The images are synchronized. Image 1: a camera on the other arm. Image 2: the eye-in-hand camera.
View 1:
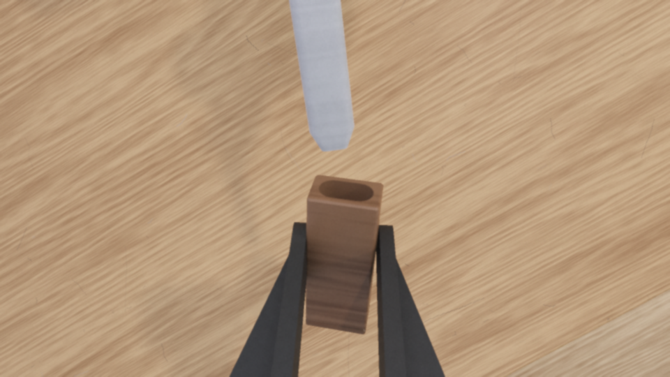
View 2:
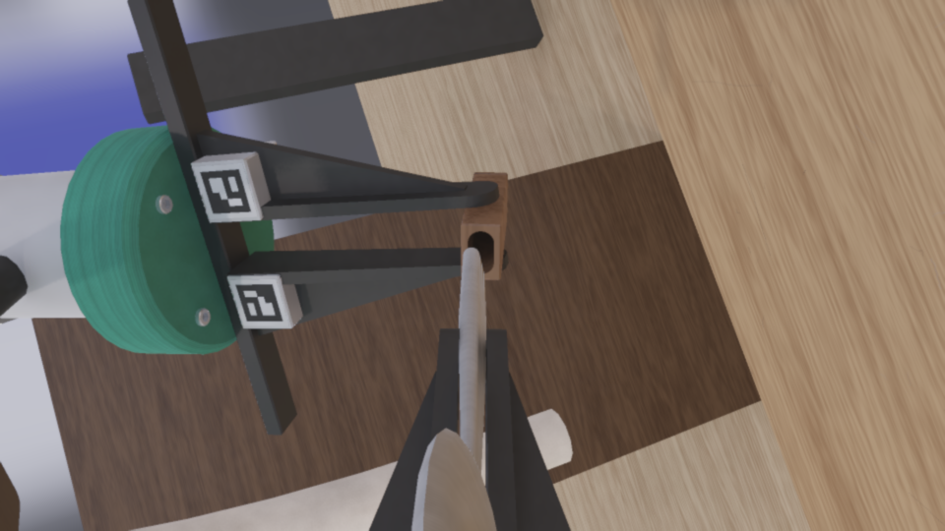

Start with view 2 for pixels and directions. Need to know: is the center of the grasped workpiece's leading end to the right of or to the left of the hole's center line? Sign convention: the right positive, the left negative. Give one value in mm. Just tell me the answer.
-1.2
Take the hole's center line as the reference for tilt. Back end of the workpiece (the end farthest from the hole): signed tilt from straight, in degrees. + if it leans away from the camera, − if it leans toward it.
-11°
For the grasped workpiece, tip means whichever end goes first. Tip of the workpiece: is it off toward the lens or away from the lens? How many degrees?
Away from the lens, 11°
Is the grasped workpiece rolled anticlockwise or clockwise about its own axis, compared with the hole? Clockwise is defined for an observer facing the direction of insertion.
Anticlockwise
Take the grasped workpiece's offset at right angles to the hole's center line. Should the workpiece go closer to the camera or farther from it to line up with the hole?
Farther
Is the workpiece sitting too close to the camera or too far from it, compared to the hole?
Too close
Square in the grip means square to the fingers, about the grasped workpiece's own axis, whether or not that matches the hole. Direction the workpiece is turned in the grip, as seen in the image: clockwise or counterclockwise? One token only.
counterclockwise
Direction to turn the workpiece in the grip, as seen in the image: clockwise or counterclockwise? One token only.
clockwise
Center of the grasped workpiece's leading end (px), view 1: [334, 148]
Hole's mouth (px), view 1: [346, 190]
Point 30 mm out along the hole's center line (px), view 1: [355, 49]
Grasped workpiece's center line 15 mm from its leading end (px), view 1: [324, 72]
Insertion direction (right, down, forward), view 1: [-0.04, 0.82, 0.57]
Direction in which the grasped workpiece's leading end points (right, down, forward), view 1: [0.12, 0.87, 0.48]
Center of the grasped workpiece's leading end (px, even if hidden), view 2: [474, 261]
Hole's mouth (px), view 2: [480, 252]
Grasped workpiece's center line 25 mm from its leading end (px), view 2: [473, 296]
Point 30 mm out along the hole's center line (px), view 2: [470, 315]
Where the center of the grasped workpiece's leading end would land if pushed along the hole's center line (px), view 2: [477, 242]
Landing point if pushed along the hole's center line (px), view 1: [332, 190]
